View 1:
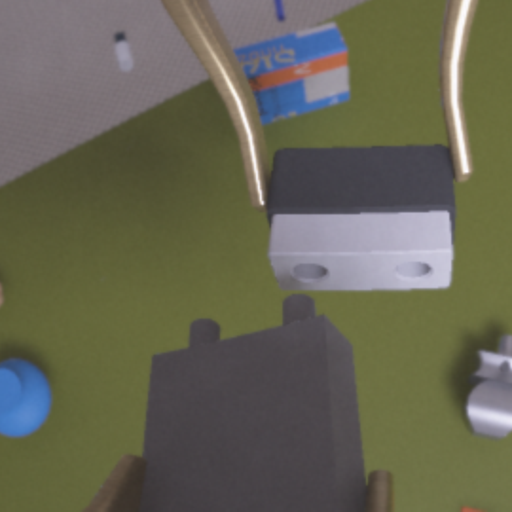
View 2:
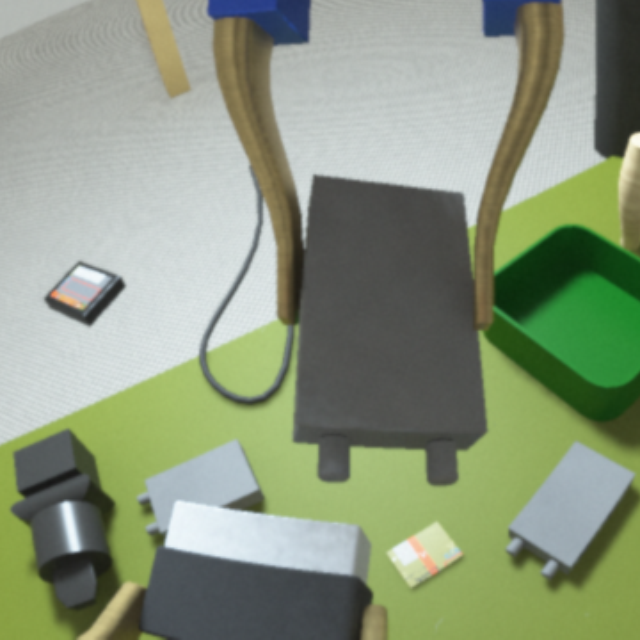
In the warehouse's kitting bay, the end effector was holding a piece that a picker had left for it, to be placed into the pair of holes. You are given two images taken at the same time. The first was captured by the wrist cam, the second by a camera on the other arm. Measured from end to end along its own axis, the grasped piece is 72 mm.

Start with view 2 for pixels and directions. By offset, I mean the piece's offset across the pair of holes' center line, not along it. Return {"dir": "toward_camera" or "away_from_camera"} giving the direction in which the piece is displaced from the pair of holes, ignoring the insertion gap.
{"dir": "toward_camera"}

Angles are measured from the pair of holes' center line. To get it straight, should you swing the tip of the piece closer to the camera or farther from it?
closer

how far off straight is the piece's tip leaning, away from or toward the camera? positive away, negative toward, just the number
+4°

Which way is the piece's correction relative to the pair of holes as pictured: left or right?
Left

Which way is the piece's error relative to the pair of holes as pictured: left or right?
Right

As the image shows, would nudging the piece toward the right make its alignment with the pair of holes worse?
Yes

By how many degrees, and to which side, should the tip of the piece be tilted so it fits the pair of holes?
7° to the left

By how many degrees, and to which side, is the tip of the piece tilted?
7° to the right
